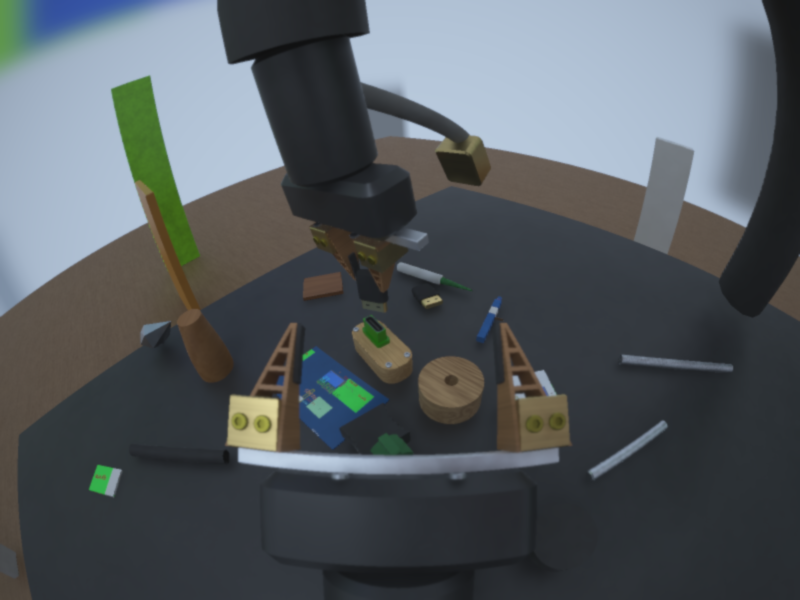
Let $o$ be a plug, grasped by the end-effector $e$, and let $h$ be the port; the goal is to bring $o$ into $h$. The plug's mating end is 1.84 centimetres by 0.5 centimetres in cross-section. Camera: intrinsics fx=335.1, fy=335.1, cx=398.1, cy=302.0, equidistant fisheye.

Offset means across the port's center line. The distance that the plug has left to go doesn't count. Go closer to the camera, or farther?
Farther.
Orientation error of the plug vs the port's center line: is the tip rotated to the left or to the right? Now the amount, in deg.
0°
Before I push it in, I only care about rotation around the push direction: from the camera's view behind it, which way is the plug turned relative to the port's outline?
Counterclockwise
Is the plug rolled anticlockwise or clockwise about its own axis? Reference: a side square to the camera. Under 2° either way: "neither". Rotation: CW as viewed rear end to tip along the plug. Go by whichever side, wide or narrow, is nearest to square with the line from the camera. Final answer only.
Clockwise
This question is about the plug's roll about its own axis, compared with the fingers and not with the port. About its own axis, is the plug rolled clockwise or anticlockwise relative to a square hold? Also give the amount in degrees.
Anticlockwise, 21°
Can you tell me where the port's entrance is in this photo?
(374, 323)
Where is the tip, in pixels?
(375, 308)
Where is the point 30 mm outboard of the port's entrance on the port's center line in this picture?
(369, 291)
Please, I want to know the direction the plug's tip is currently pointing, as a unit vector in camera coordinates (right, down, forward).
[0.07, 0.79, 0.61]
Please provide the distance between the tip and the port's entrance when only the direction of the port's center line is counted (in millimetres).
18.1 mm
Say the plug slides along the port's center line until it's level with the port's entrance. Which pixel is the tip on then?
(377, 327)
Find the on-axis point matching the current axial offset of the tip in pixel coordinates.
(371, 304)
